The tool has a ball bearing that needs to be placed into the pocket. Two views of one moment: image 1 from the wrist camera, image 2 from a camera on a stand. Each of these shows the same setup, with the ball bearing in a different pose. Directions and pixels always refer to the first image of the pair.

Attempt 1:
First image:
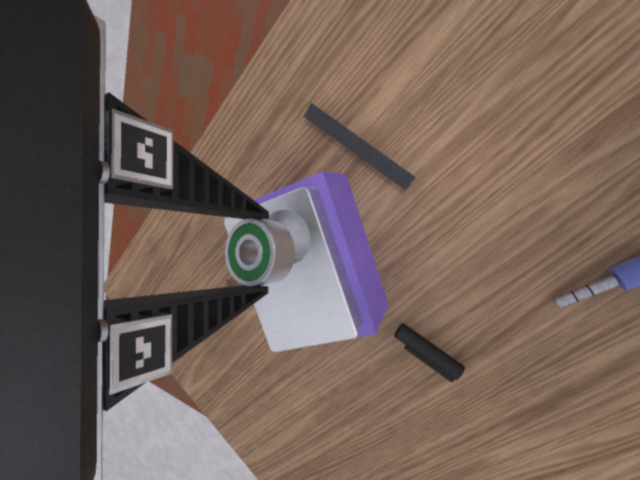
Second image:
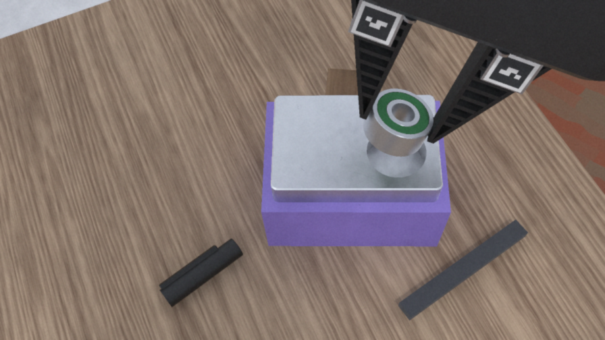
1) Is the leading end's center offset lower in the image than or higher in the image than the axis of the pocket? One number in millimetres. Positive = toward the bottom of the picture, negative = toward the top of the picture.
4

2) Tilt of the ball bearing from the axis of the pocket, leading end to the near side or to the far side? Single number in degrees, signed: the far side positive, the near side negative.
-7.4

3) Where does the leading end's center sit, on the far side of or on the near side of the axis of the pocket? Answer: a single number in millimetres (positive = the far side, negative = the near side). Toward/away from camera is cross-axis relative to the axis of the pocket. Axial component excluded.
-2

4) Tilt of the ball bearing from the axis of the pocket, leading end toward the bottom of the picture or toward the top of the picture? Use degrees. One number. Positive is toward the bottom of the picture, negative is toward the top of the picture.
14.9

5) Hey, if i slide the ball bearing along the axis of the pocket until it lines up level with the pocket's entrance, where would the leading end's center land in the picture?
[291, 243]

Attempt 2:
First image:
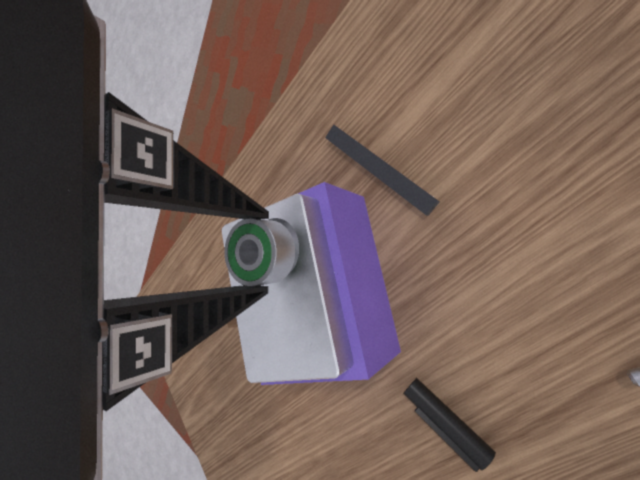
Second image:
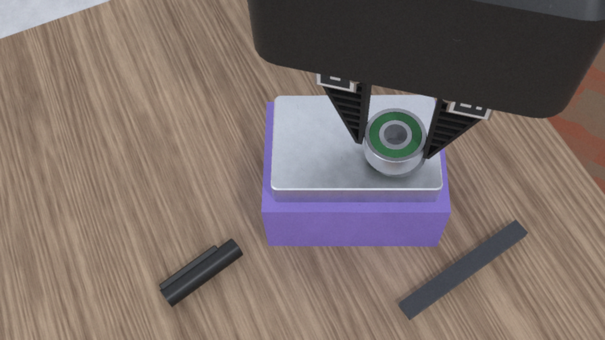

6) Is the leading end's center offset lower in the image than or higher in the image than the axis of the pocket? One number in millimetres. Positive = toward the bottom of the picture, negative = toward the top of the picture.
2

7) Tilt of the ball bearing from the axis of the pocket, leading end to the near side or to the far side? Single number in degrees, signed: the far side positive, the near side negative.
2.5

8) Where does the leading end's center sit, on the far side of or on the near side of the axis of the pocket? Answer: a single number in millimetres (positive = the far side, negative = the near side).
-2

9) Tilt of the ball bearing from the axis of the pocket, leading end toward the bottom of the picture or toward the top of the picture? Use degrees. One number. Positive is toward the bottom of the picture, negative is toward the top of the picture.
-0.7

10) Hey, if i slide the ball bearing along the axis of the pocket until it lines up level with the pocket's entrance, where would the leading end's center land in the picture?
[277, 252]

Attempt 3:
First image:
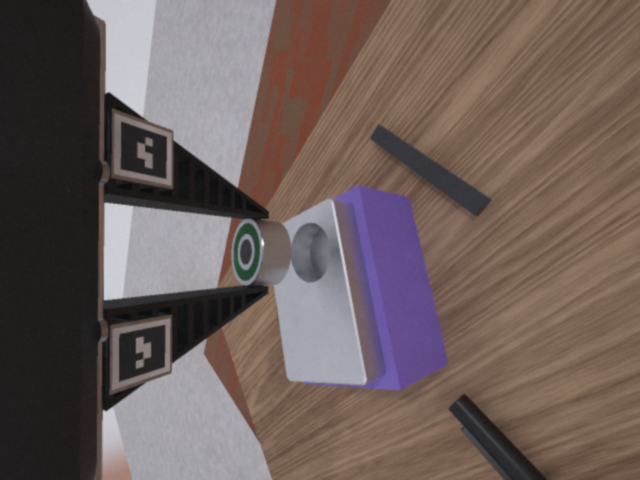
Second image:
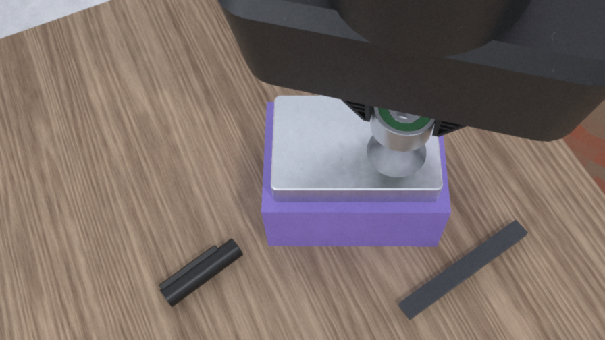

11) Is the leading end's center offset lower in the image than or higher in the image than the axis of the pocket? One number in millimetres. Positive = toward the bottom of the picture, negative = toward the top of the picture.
0

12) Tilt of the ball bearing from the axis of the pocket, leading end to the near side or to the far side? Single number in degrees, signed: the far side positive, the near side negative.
-3.4

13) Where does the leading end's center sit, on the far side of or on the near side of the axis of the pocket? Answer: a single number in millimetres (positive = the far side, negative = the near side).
3

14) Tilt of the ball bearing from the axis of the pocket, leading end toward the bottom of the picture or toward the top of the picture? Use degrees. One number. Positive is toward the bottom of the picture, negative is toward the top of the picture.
2.2

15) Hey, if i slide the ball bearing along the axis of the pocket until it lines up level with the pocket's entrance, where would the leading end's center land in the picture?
[305, 253]

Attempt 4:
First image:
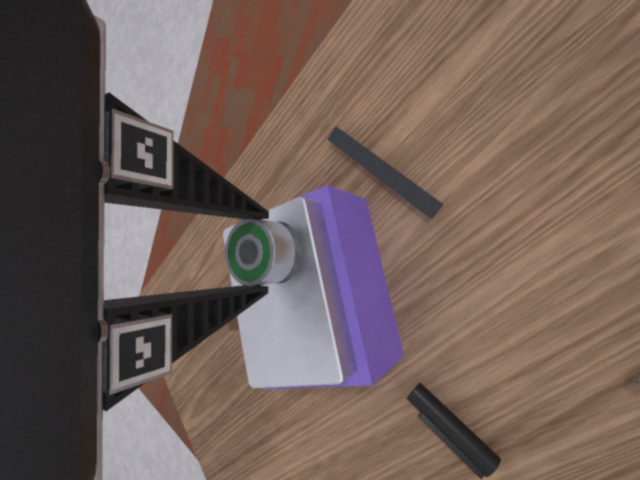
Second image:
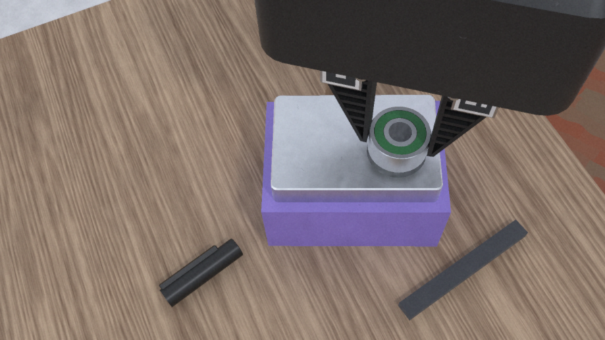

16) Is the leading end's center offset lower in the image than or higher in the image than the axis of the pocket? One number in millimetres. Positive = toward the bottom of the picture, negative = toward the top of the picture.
0

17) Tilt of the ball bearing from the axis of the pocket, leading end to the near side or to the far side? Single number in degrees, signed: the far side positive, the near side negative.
0.0

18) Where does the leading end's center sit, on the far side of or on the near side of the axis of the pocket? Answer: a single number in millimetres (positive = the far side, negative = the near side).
0

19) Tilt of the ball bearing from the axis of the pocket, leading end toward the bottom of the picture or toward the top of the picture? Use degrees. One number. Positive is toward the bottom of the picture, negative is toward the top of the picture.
0.0

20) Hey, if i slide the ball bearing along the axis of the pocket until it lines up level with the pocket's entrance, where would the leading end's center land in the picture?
[276, 252]

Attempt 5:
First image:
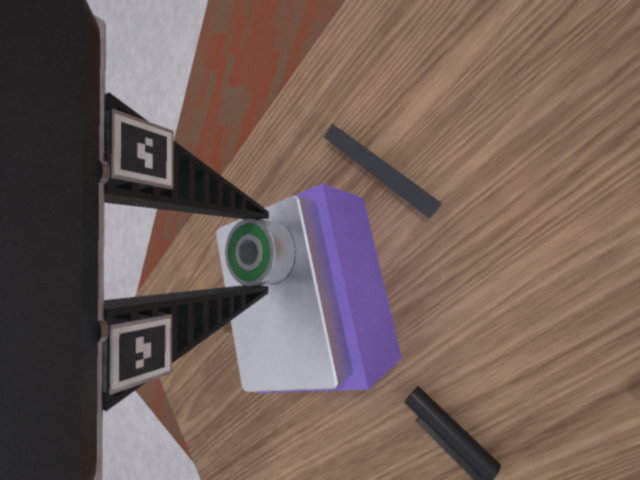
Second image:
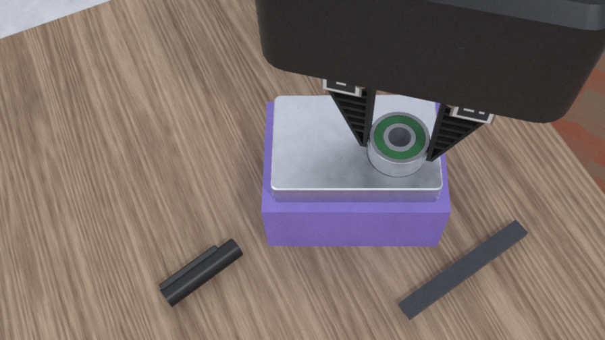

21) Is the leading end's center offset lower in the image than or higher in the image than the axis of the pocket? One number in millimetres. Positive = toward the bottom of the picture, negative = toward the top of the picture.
0

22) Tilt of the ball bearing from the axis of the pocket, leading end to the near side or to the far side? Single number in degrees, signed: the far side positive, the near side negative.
0.1

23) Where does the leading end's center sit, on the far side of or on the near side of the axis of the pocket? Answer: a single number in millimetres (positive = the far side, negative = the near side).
0

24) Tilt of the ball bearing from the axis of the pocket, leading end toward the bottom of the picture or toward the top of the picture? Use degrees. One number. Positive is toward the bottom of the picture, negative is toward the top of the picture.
0.0

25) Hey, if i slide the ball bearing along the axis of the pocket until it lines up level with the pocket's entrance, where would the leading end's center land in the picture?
[270, 252]
